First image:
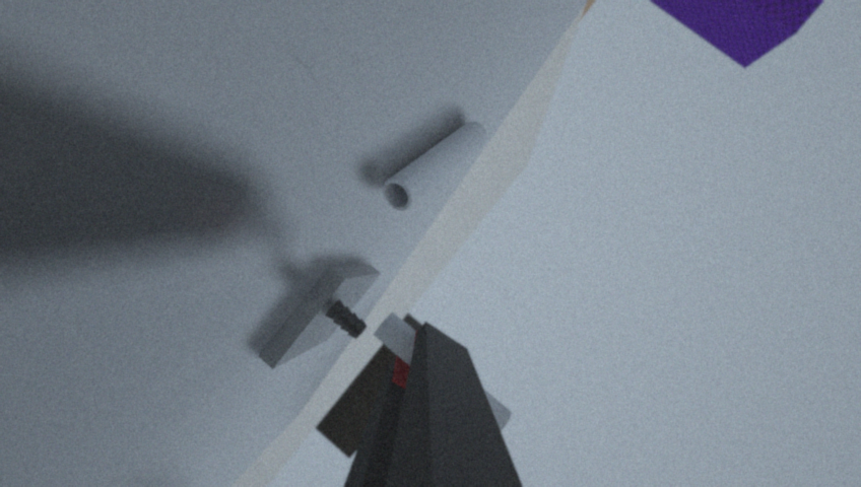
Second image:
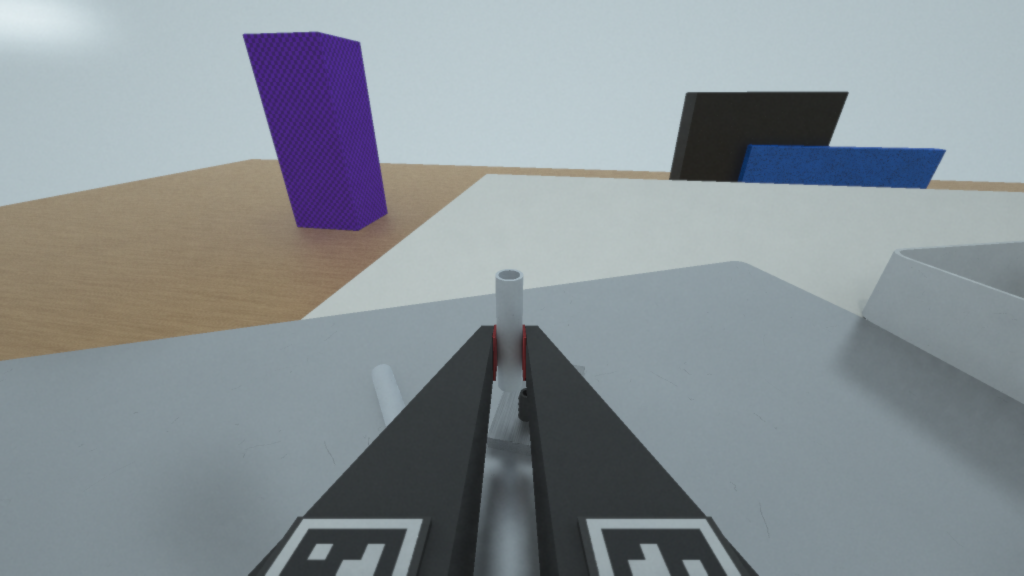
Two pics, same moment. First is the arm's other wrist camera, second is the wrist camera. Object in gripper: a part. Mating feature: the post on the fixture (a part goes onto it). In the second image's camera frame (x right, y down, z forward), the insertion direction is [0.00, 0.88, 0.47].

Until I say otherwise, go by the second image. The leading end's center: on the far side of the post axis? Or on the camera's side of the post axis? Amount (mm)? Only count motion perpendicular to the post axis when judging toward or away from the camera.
0.9 mm to the far side
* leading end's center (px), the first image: (382, 323)
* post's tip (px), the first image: (361, 332)
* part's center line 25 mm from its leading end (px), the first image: (440, 371)
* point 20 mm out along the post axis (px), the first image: (406, 371)
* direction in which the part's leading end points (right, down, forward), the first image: [-0.77, -0.63, 0.10]
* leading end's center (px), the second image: (509, 384)
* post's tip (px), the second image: (526, 392)
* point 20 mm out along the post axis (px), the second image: (527, 354)
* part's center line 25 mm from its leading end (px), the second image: (509, 335)
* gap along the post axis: 3.7 mm
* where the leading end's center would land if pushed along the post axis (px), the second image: (509, 390)
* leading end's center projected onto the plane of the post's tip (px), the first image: (374, 316)
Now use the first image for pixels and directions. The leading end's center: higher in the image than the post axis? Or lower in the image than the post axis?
higher
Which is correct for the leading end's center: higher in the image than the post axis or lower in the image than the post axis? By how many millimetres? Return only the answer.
6.9 mm higher
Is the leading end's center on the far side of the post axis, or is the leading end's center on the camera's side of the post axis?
camera's side
